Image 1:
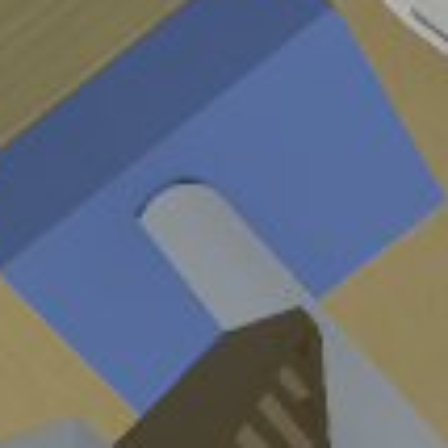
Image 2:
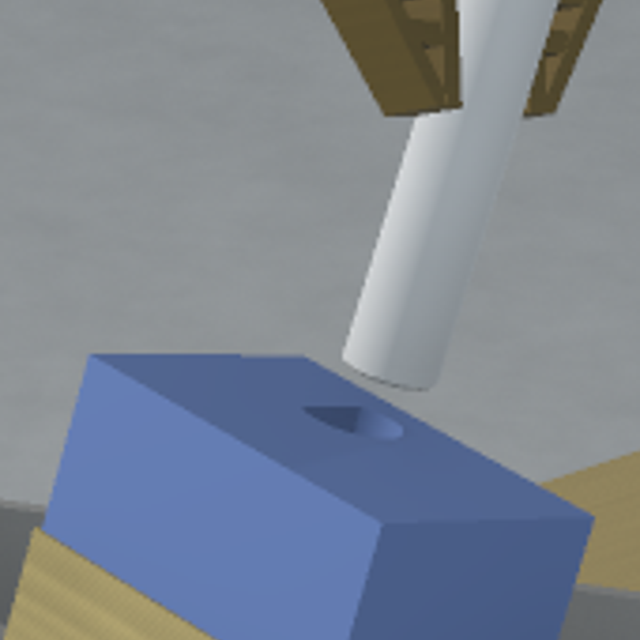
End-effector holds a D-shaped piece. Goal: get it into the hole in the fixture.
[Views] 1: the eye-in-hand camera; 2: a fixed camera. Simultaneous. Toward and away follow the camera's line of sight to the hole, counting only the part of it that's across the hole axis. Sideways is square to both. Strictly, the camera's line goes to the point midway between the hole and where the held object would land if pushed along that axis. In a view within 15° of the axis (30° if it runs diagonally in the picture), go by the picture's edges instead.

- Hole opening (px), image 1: (179, 223)
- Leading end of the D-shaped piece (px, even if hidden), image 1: (180, 226)
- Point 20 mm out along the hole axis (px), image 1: (237, 301)
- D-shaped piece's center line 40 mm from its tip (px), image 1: (325, 401)
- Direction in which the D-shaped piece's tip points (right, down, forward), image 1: [-0.42, -0.54, 0.72]
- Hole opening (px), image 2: (352, 418)
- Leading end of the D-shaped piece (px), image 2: (388, 372)
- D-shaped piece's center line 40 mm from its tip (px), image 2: (479, 80)
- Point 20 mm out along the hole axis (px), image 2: (394, 272)
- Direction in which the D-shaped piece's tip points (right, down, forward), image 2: [-0.27, 0.91, 0.30]
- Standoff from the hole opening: 6 mm
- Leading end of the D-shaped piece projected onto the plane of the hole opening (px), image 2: (375, 418)
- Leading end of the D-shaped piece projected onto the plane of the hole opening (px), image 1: (163, 203)

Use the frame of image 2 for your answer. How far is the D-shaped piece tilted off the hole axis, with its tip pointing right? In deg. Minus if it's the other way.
-1.1

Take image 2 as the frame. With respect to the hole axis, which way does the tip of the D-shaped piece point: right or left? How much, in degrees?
Left, 1.1°

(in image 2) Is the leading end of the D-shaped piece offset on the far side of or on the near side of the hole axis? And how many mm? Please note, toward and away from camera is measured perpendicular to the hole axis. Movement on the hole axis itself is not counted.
Far side, 3 mm

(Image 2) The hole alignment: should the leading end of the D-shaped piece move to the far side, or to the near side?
Near side

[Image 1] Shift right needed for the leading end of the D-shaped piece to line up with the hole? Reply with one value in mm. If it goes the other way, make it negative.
0

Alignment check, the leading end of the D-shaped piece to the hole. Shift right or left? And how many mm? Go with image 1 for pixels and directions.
0 mm
